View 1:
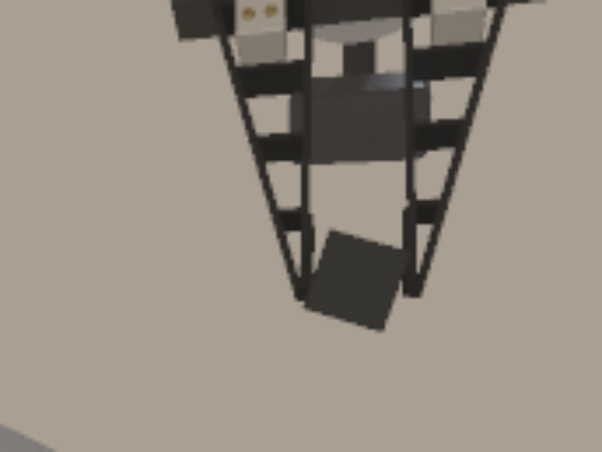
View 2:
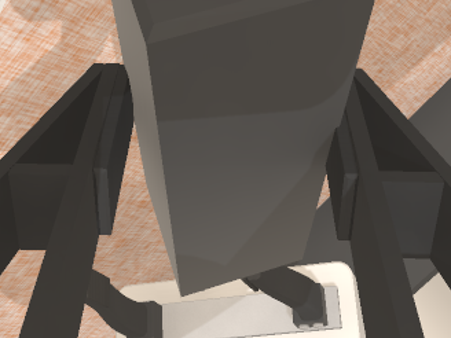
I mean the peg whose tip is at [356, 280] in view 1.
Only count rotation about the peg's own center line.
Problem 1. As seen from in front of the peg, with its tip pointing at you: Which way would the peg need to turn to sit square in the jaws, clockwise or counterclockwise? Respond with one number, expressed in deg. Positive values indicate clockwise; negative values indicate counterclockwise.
-19.2
